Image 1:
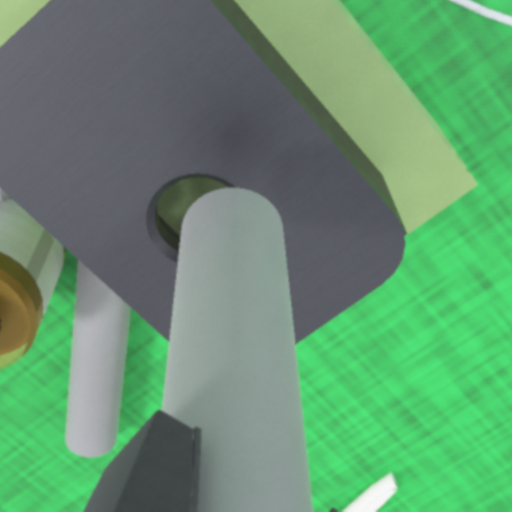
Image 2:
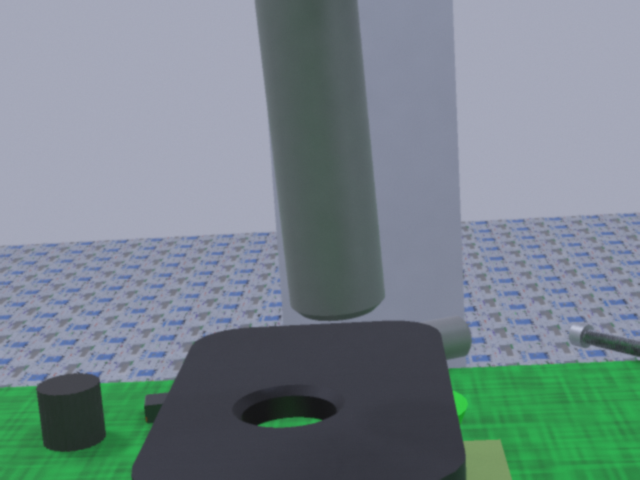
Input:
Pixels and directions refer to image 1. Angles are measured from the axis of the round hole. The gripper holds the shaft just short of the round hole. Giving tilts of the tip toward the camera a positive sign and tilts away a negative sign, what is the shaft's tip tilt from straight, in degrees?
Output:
+3°
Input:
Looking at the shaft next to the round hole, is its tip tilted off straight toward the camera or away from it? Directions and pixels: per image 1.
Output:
Its tip is tilted off toward the camera.
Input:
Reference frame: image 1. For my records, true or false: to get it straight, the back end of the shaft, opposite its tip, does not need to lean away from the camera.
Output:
True
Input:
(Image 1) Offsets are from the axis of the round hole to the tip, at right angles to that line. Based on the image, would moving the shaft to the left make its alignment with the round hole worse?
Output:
No
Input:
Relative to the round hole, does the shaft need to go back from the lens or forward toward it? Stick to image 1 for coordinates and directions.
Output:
Back from the lens, 10 mm.
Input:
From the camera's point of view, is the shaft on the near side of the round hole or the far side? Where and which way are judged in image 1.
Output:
The near side.
